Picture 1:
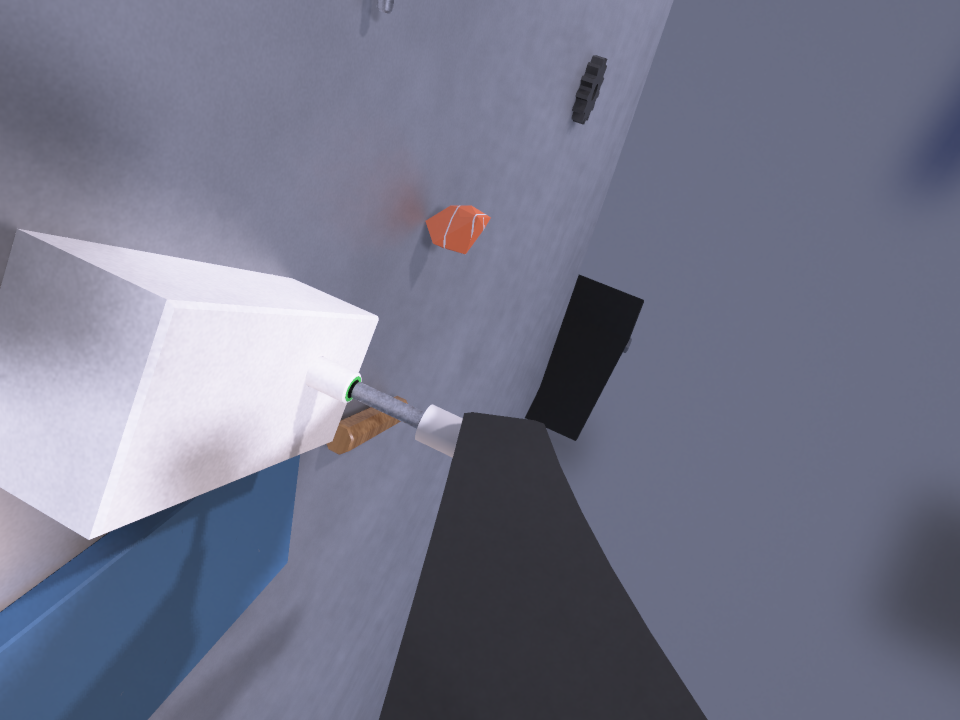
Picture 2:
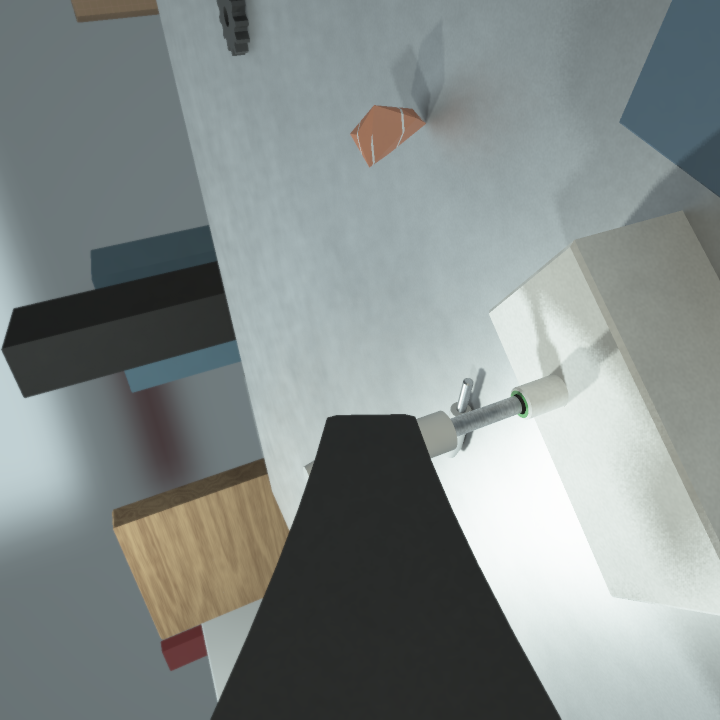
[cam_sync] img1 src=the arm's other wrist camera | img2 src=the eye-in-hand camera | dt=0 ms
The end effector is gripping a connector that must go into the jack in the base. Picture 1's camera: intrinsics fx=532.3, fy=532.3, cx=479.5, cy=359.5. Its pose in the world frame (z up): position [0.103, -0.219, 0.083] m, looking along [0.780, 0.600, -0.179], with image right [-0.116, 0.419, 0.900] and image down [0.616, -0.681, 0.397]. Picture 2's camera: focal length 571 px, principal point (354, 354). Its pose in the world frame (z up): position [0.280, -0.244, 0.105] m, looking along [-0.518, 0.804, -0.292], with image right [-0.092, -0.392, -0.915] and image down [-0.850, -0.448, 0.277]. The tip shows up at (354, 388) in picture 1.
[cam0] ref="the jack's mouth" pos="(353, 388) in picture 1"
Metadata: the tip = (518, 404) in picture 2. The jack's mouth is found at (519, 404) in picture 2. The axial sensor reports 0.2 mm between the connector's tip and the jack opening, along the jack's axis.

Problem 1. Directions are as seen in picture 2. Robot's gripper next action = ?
It's lined up and straight, so push it straight in.
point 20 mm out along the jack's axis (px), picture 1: (431, 426)
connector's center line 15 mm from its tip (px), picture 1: (412, 416)
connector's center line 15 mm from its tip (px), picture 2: (458, 425)
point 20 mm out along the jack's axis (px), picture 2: (439, 433)
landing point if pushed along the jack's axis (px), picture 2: (519, 403)
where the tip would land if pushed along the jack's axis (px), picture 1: (353, 388)
